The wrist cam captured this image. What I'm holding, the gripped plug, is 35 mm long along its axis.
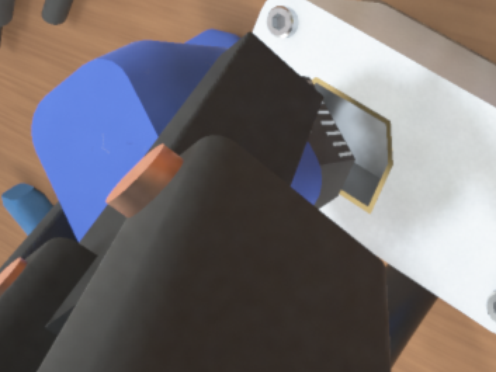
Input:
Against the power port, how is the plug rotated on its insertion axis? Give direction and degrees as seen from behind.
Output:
Clockwise 29°

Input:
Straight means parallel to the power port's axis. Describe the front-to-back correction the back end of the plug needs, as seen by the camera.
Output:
Leaning away from the camera

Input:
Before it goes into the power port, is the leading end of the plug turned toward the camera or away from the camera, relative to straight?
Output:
away

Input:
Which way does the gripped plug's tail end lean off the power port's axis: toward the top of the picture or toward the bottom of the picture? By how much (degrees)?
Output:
up, 3°

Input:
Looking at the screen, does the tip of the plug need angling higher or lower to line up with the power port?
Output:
Higher

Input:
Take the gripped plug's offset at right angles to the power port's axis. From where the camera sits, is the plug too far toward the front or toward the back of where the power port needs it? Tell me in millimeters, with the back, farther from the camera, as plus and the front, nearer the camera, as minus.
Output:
-3.4 mm

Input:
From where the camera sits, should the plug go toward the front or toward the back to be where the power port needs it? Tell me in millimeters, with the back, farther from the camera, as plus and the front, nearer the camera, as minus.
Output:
+3.4 mm

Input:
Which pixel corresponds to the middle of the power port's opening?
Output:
(334,139)

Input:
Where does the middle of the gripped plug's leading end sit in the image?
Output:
(299,141)

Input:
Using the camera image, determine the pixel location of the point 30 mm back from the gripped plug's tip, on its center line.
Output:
(144,157)

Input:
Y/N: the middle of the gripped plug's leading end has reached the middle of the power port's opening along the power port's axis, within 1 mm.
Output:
no

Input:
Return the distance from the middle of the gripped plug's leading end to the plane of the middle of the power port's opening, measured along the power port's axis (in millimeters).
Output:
14.2 mm

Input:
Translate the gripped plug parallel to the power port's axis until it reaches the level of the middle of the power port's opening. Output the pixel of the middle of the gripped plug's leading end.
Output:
(349,130)

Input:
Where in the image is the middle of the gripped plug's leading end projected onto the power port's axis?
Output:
(283,150)

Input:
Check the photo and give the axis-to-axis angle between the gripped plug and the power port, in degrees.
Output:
4°
